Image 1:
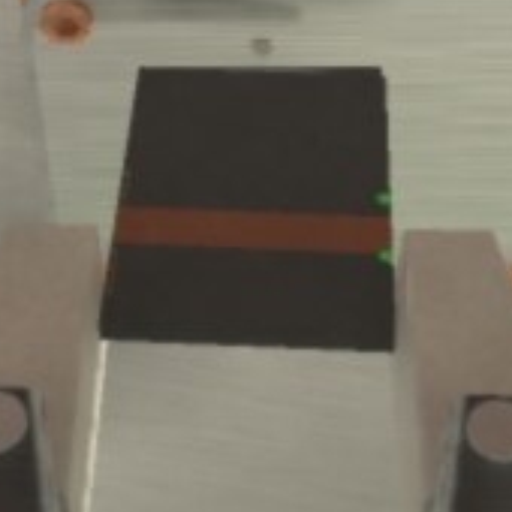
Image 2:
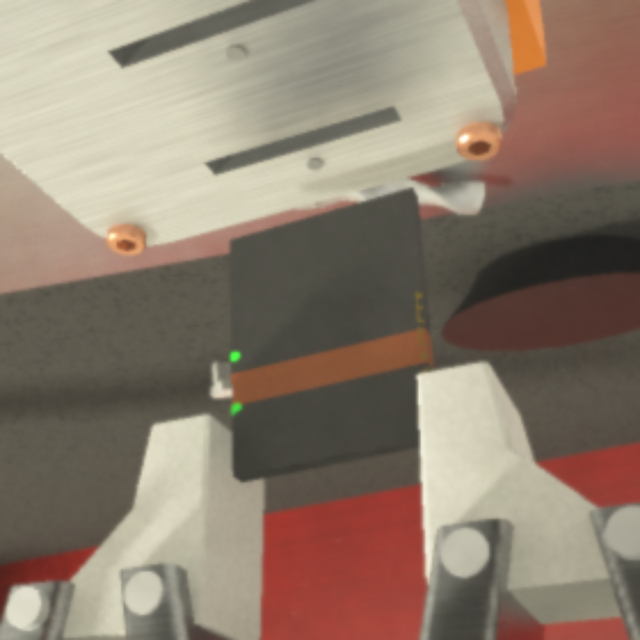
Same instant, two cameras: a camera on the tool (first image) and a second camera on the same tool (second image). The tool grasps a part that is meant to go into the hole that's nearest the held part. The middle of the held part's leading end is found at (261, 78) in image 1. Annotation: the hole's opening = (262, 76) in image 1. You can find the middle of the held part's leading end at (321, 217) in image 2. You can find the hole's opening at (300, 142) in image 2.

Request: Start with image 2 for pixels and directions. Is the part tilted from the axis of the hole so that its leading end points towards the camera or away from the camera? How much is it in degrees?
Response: 0°

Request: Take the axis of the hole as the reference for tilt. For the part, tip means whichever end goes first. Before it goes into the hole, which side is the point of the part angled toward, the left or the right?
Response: It's angled toward the left.

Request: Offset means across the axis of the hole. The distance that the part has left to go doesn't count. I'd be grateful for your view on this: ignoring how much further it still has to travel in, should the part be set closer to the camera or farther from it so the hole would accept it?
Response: closer

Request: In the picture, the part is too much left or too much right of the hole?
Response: Too much right

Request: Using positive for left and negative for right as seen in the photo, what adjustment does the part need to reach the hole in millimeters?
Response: +2.5 mm
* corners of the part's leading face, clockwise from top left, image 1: (138, 65), (386, 74), (384, 90), (139, 81)
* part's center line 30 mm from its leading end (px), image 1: (247, 320)
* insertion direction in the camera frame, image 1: [0.02, -0.67, 0.74]
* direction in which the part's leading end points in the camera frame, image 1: [0.05, -0.67, 0.74]
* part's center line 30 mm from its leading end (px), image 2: (332, 445)
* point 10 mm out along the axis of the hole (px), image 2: (300, 213)
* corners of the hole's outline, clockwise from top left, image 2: (204, 162), (393, 105), (402, 120), (215, 175)
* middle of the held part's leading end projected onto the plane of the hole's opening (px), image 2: (321, 170)
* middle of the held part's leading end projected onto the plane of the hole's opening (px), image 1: (262, 32)
